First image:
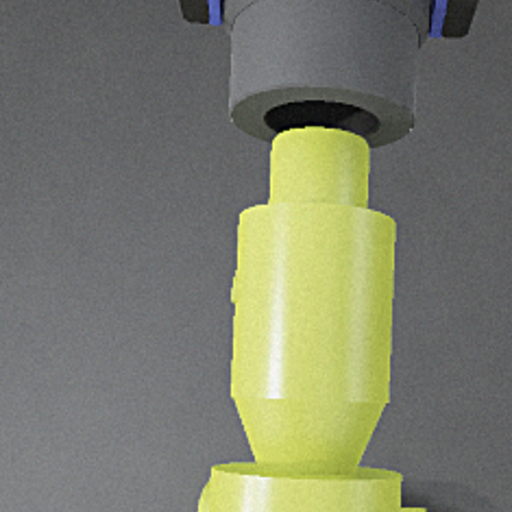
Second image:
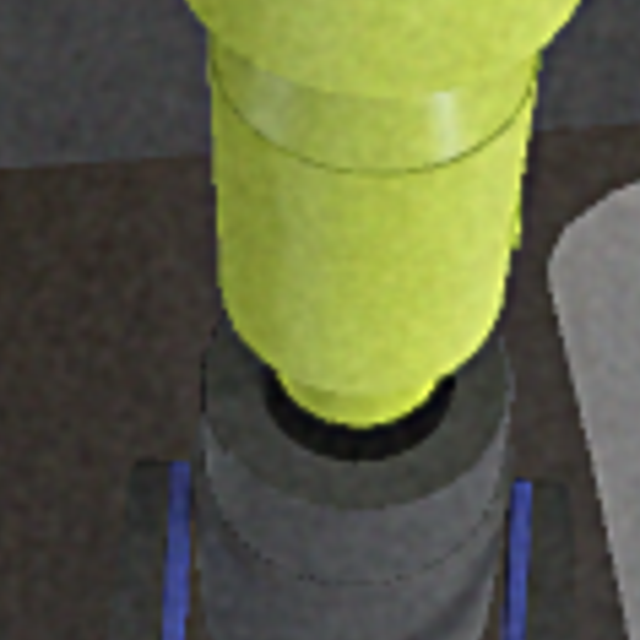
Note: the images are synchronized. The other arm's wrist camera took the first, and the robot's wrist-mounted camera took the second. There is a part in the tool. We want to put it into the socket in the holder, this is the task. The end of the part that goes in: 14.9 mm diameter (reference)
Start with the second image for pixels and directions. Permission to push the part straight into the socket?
Yes. It's lined up and straight, so slide it straight in.
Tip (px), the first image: (321, 143)
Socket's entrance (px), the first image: (322, 122)
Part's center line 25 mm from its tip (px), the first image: (314, 306)
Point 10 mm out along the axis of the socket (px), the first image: (319, 187)
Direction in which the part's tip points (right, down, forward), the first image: [0.04, -1.00, 0.05]
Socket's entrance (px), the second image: (356, 378)
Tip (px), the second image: (357, 357)
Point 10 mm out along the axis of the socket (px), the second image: (360, 313)
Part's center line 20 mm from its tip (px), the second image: (365, 215)
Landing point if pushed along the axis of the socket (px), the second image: (356, 378)
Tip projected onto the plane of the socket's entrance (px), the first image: (322, 122)
